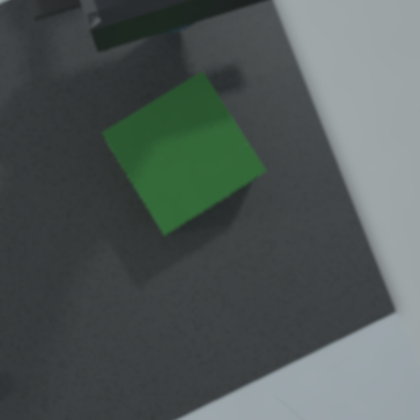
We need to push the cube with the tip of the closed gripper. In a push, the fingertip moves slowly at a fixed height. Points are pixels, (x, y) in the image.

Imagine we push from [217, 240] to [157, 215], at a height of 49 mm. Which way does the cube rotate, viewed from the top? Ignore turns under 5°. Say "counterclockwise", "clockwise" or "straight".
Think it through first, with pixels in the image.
In the image, it goes mostly left.
The center of mass is at [182, 158]. Projected to the push's height, it's at [183, 153].
The push's line passes below the center of mass.
Pushing left, below the center of mass, turns it clockwise.
Answer: clockwise
